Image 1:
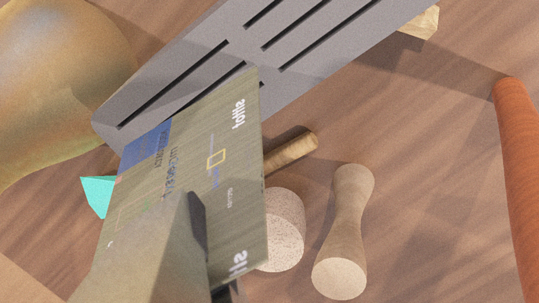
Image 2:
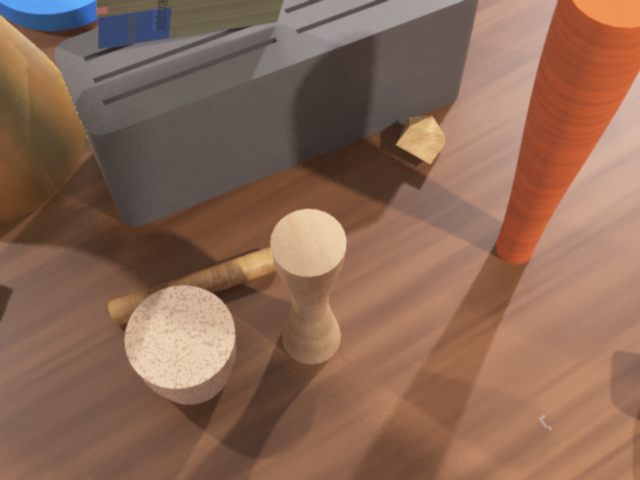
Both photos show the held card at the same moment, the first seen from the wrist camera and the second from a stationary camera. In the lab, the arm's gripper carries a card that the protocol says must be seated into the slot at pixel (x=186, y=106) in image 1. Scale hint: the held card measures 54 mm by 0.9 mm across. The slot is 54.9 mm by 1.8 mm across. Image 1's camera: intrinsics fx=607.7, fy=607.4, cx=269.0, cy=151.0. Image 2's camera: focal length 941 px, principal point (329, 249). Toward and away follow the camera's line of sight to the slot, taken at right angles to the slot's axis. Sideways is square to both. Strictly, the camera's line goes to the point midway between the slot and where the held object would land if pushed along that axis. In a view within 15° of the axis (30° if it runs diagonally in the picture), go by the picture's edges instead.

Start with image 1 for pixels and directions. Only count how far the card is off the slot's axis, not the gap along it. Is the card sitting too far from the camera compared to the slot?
No
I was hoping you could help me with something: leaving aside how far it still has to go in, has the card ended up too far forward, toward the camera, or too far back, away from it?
forward
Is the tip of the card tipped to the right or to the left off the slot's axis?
Left
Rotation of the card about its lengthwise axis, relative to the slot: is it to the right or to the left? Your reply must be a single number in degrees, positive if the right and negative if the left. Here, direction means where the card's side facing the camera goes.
8
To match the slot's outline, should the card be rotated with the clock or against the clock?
against
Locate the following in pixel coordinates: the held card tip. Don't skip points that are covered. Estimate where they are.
(189, 107)
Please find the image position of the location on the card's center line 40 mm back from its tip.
(179, 182)
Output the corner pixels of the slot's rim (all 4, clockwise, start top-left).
(132, 144), (242, 60), (246, 65), (136, 147)
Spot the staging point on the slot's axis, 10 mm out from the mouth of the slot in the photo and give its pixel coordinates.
(176, 119)
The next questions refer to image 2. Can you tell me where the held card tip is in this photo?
(189, 34)
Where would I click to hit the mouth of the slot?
(180, 49)
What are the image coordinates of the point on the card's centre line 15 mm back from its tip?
(193, 7)
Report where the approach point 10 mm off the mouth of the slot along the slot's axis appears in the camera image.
(176, 27)
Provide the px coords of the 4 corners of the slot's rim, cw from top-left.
(94, 78), (261, 17), (264, 21), (96, 82)
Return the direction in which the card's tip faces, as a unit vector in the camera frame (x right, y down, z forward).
[-0.21, 0.30, 0.93]
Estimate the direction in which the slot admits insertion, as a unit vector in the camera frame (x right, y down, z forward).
[-0.01, 0.45, 0.89]
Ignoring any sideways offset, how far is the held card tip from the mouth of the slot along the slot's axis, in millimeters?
5.2 mm
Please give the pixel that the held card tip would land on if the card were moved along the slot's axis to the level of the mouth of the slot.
(192, 45)
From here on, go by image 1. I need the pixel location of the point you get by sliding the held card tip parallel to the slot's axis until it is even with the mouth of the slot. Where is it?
(193, 101)
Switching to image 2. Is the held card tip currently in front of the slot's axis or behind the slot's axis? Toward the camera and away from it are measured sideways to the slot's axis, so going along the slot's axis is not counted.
Behind
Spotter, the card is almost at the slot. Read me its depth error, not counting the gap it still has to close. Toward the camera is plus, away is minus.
-0.7 mm
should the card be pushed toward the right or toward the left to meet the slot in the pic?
toward the left
